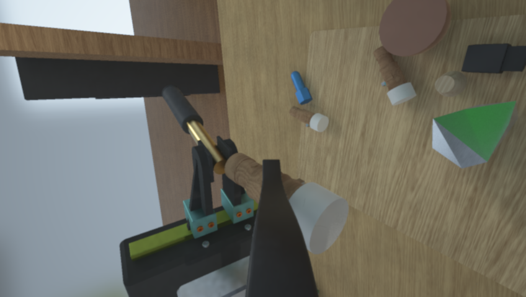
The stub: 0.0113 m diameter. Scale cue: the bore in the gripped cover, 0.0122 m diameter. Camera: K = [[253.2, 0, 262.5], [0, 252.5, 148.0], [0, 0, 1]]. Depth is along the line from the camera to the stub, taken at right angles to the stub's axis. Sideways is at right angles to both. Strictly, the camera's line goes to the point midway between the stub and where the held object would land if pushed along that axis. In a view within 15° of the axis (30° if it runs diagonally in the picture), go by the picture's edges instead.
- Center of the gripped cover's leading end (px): (236, 165)
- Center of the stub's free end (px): (222, 167)
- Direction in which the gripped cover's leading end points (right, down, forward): [-0.64, -0.32, 0.69]
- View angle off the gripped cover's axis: 42.8 deg
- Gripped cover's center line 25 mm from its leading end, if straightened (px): (254, 189)
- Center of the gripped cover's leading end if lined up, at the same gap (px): (223, 169)
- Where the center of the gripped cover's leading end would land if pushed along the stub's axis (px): (234, 163)
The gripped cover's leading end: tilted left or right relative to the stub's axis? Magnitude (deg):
12.9 deg left
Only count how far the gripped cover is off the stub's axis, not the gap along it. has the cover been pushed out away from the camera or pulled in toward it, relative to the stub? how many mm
pushed out away from the camera, 3.7 mm
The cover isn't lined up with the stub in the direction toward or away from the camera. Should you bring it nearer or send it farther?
Nearer
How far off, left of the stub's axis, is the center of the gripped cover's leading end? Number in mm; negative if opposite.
-7.9
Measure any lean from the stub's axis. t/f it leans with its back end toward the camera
true
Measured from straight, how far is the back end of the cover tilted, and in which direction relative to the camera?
2.8°, toward the camera
